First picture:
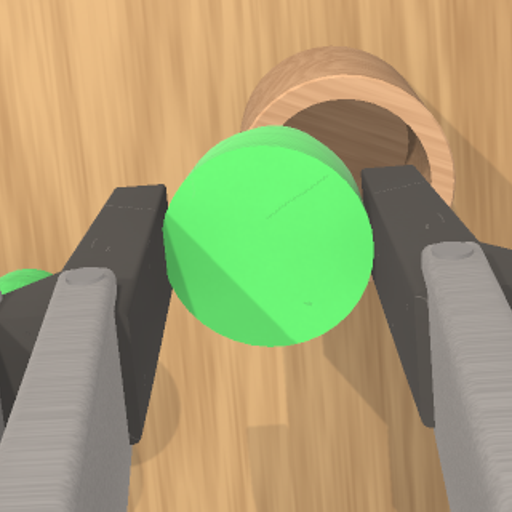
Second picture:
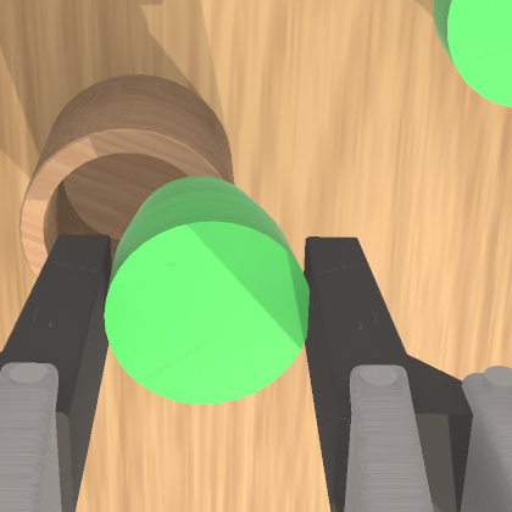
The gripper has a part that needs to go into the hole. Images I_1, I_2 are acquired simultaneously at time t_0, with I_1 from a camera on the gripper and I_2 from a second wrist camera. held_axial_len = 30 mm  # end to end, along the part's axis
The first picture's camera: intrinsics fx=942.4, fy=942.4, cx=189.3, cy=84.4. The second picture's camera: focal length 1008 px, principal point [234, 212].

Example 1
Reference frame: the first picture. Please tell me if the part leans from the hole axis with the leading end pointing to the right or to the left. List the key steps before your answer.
Leading end at [275, 189]
20 mm back along its center line: [269, 226]
If it were straight, that would be at [275, 225]
The difference has a component of 6.5 px to the left
At about 6.11 px/mm, that's 6.5 / 6.11 = 1.1 mm
Its rear end leans asin(1.1 / 20) = 3° that way, so its leading end points to the right
Answer: Right

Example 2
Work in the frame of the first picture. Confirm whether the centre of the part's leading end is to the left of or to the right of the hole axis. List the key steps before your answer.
Leading end at [275, 189], hole at [344, 182]
Gap along the axis ≈ 1.7 mm
Pushed straight in, it lands at [275, 187]
Its miss has a component of 68.7 px to the left
Scale that way ≈ 5.42 px/mm
Offset = 68.7 / 5.42 = 12.7 mm
Answer: Left
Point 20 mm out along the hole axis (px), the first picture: [353, 217]
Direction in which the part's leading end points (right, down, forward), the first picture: [0.14, -0.19, 0.97]
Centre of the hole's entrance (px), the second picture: [129, 233]
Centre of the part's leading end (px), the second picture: [198, 237]
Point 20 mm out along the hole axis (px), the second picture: [122, 282]
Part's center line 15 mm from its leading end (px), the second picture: [203, 274]
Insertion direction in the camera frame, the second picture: [-0.04, -0.39, 0.92]
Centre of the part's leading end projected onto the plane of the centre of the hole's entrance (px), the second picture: [197, 234]

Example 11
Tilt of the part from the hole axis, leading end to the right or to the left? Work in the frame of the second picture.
Left
